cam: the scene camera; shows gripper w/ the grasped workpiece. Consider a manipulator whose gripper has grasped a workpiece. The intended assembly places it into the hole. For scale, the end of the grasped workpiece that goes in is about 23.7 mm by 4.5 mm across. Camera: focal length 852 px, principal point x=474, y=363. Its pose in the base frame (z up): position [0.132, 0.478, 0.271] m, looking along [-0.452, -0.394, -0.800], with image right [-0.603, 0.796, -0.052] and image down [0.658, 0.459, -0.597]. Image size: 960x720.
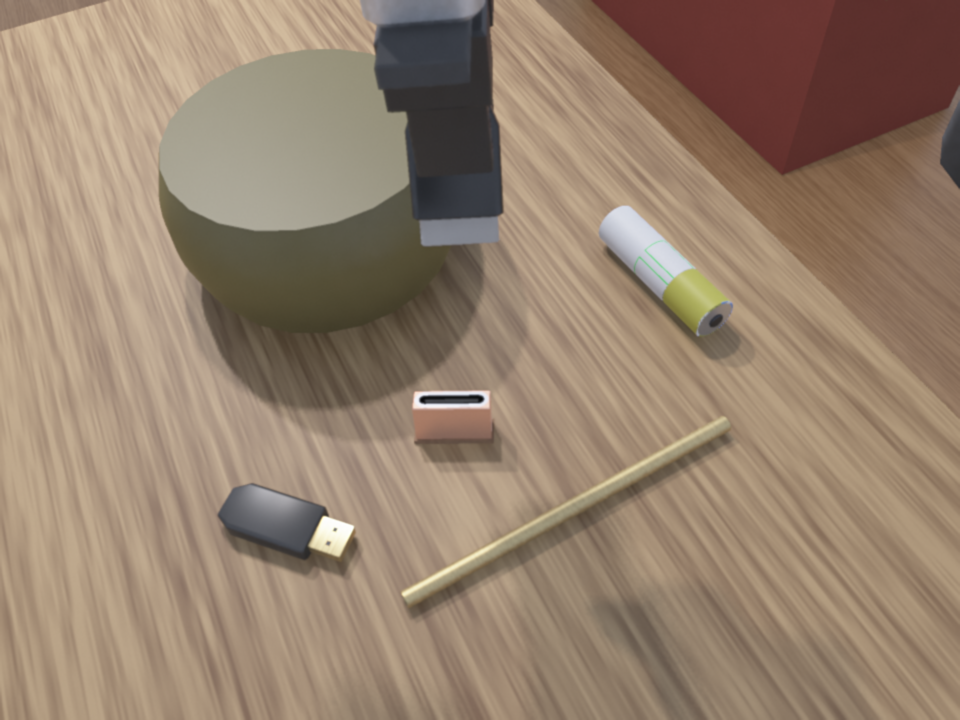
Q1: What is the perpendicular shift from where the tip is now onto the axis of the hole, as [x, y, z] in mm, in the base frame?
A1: [4.7, -5.6, 0.1]
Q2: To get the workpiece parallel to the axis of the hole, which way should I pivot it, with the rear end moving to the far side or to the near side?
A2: Near side
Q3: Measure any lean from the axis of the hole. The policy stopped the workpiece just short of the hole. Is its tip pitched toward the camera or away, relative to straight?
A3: Its tip is pitched toward the camera.
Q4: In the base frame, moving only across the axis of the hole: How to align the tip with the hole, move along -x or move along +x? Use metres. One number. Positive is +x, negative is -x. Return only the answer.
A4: 0.0047
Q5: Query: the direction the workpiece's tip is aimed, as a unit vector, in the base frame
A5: [0.39, 0.32, -0.86]
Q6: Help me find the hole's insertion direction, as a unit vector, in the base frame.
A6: [0.12, 0.09, -0.99]
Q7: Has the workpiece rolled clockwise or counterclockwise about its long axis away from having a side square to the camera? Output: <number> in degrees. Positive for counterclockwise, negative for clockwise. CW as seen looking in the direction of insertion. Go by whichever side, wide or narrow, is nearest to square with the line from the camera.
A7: -4.8
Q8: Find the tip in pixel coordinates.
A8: x=460, y=242
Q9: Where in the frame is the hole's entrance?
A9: x=451, y=399
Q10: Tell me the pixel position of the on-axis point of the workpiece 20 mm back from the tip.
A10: x=455, y=176
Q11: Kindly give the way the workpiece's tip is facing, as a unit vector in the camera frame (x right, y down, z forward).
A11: [0.06, 0.92, 0.39]
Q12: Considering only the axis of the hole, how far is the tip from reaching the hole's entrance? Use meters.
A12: 0.0694 m
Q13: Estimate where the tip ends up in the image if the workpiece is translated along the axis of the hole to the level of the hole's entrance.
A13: x=471, y=398
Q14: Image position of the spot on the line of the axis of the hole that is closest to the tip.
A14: x=436, y=244
